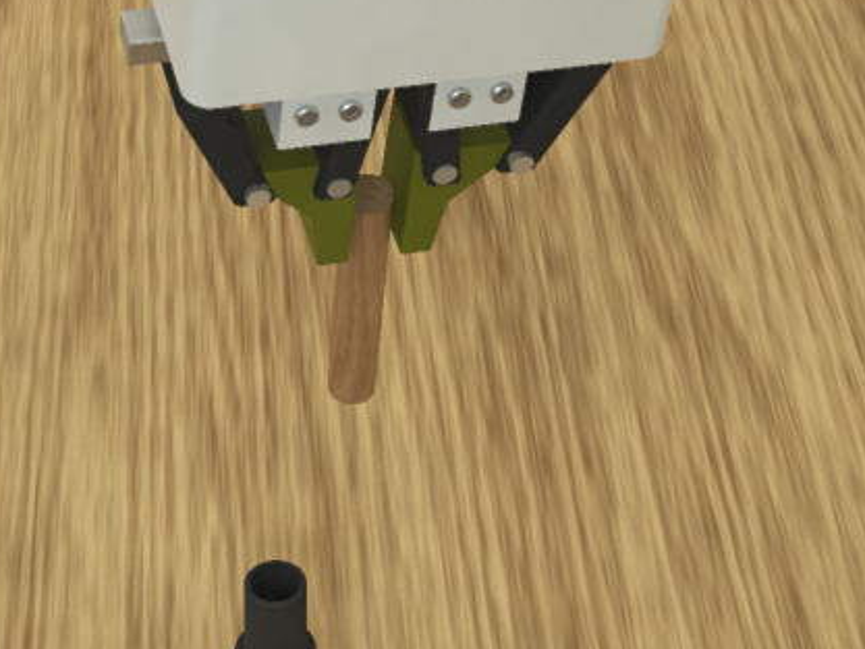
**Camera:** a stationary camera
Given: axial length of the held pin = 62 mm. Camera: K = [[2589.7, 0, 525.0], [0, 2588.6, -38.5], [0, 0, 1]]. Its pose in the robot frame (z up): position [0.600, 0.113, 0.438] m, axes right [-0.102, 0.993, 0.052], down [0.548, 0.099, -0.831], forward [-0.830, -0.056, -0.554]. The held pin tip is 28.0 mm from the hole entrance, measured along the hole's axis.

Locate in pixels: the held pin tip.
(351, 384)
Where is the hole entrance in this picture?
(275, 582)
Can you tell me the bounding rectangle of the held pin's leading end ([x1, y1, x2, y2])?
[327, 364, 375, 404]
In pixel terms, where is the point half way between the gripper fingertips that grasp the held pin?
(363, 227)
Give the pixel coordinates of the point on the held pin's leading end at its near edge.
(351, 404)
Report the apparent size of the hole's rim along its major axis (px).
51 px
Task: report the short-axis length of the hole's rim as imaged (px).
38 px
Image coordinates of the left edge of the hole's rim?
(249, 582)
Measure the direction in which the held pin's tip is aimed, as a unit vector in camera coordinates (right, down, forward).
[-0.09, 0.69, 0.71]
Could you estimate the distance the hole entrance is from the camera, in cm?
54.2 cm
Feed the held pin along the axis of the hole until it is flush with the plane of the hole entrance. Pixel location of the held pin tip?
(349, 482)
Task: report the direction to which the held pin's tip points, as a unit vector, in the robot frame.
[-0.20, -0.07, -0.98]
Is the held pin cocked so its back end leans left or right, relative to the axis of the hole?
Right
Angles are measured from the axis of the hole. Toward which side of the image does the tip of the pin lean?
Left
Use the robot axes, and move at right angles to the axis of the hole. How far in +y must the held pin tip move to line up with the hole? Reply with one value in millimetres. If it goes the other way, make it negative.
-10.5
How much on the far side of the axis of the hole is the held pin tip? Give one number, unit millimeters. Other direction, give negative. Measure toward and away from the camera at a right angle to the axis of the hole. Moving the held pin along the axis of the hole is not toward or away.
27.9
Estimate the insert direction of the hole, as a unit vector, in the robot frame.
[0.00, 0.00, -1.00]
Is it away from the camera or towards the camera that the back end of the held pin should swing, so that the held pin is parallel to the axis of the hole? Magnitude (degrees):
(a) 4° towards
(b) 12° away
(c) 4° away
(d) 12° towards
b
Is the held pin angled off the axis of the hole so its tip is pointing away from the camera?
Yes
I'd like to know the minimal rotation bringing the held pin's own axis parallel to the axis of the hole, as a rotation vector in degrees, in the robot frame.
[4, -12, 0]
